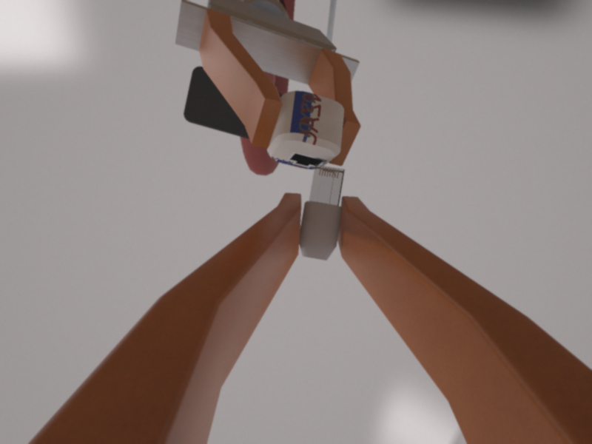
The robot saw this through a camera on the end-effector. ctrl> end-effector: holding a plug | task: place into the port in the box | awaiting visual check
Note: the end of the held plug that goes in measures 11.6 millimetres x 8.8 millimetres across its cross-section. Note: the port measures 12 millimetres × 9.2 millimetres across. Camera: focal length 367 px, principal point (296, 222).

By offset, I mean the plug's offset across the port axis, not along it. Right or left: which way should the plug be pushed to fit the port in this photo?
It should be pushed to the left.

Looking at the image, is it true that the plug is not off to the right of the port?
No

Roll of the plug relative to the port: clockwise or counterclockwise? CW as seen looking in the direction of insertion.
counterclockwise

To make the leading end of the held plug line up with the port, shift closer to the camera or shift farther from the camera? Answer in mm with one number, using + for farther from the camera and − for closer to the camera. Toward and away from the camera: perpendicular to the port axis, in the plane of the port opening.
-1.0

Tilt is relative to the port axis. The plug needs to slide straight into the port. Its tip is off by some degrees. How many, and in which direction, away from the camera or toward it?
8 degrees, toward the camera.

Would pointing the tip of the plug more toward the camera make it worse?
Yes

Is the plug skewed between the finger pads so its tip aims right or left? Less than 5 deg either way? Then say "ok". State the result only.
right

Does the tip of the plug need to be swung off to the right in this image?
No.

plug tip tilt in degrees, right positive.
3
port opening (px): (306, 159)
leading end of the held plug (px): (329, 168)
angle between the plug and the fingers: 64 deg
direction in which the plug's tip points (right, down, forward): [0.17, -0.98, 0.10]
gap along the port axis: 2.3 mm
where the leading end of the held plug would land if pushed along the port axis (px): (329, 163)
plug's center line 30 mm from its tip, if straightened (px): (322, 242)
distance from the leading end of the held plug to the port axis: 9.4 mm
